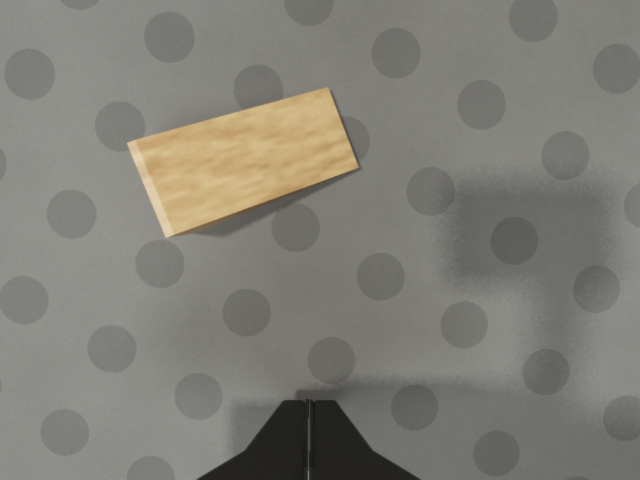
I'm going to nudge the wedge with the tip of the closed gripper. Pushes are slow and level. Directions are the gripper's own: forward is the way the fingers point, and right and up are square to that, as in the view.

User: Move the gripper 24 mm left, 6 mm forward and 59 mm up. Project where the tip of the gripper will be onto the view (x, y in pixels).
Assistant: (219, 190)

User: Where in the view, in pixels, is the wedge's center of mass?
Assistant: (233, 167)

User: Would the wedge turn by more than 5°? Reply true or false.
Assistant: true

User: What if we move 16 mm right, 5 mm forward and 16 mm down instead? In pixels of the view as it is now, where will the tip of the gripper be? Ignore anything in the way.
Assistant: (365, 457)
